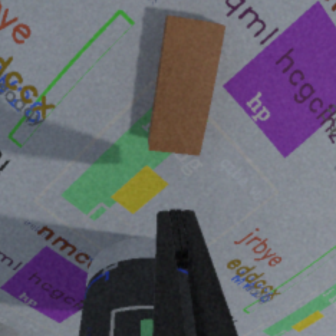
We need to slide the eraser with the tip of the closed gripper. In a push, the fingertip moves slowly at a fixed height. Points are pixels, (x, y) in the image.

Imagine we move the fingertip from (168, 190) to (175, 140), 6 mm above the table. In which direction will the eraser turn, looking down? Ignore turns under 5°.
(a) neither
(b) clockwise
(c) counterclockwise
a
